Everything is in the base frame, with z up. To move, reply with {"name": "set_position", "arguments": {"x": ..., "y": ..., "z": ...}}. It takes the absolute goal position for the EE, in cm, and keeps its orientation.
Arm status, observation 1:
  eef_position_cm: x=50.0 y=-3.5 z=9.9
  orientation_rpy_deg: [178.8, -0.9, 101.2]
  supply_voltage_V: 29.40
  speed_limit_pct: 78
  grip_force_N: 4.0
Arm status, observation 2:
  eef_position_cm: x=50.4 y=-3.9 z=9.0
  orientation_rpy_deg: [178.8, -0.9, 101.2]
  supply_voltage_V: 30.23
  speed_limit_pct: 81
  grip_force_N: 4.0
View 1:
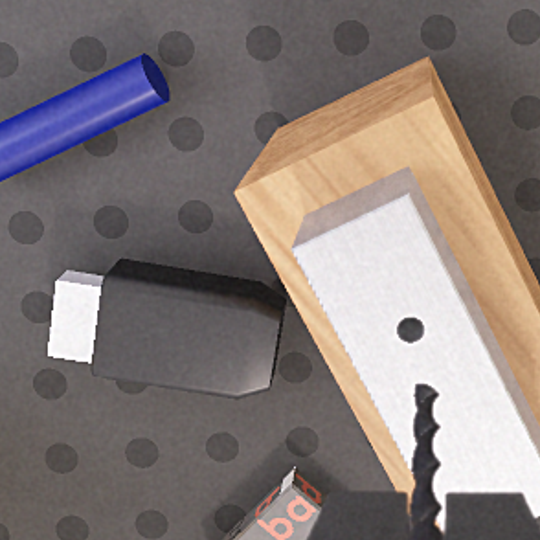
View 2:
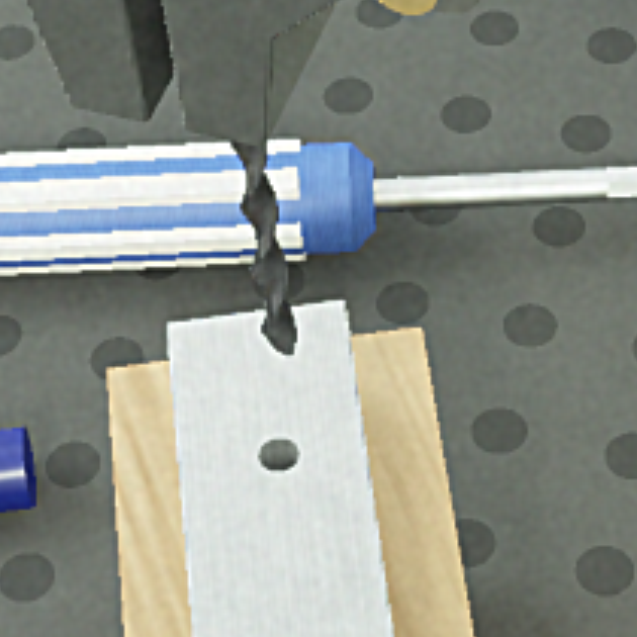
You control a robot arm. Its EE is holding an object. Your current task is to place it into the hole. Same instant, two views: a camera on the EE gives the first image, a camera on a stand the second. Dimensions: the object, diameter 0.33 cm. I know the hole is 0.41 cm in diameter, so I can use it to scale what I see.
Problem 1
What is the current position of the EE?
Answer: x=50.4 y=-3.9 z=9.0

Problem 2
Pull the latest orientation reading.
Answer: [178.8, -0.9, 101.2]
